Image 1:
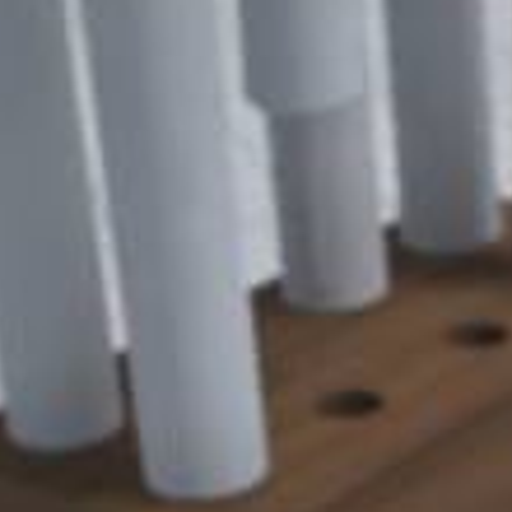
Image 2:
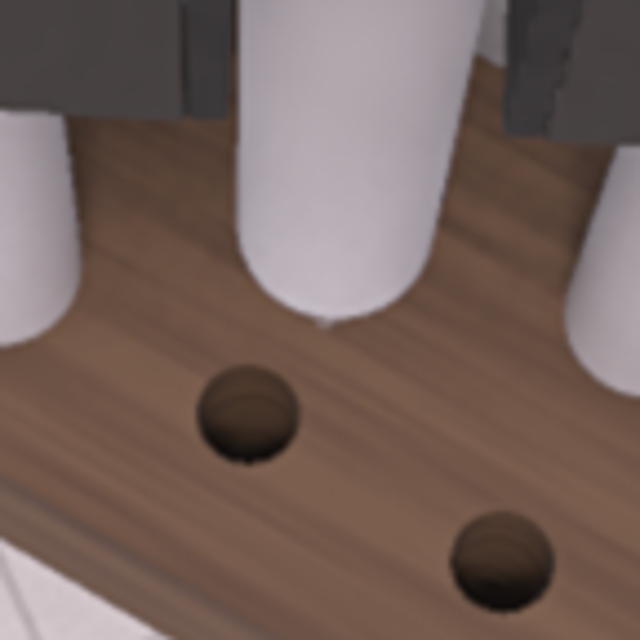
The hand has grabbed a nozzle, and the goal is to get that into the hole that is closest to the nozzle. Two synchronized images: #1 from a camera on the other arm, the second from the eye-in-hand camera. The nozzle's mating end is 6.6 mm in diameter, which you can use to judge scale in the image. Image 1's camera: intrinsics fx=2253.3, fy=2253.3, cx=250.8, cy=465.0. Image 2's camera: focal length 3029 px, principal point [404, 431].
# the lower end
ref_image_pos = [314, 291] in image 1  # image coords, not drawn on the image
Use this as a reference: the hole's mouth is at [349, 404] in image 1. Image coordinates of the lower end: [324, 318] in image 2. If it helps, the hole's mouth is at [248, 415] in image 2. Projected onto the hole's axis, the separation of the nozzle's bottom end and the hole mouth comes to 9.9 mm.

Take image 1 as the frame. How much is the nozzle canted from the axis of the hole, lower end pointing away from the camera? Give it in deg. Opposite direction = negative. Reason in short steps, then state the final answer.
Lower end at [314, 291]
20 mm back along its center line: [303, 94]
If it were straight, that would be at [294, 94]
The difference has a component of 0.7 px closer to the camera
At about 3.03 px/mm, that's 0.7 / 3.03 = 0.2 mm
Its upper end leans asin(0.2 / 20) = 1° that way, so its lower end points farther from the camera
Answer: 1
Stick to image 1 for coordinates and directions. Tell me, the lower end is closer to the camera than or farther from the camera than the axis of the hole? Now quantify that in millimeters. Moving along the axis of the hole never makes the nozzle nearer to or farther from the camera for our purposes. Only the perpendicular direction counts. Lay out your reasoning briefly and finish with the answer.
Image 1: lower end at [314, 291], hole at [349, 404]
Image 2: lower end at [324, 318], hole at [248, 415]
Let g be the gap along the axis, d the offset away from image 1's camera, and s the offset to the right in image 1
s ≈ -2.4 mm
In image 1 it looks 11.3 mm out along the axis: 0.91 g + 0.41 d = 11.3
In image 2 it looks 4.7 mm across the axis (right is positive): 0.97 d + 0.26 s = 4.7
Solving: g = 9.9 mm, d = 5.5 mm
Answer: Farther, 5.5 mm
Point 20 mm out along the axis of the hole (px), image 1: [331, 210]
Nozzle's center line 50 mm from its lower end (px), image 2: [357, 38]
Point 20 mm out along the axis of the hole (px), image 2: [251, 323]
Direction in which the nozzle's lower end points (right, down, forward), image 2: [-0.06, 0.23, 0.97]
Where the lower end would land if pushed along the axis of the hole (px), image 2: [319, 363]
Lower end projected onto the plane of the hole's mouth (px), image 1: [323, 384]
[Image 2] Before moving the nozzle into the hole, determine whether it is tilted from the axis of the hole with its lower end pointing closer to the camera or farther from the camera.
Farther
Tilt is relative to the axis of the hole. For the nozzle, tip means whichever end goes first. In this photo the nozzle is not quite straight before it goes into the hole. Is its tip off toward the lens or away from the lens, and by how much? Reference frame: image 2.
Away from the lens, 2°
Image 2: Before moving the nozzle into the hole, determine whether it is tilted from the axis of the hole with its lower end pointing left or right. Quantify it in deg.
0°
